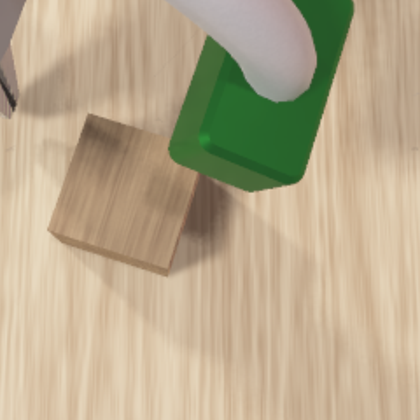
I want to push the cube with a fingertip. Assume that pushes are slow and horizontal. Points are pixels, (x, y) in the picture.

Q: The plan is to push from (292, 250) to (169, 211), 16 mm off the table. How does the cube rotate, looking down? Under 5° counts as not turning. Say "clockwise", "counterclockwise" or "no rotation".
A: no rotation
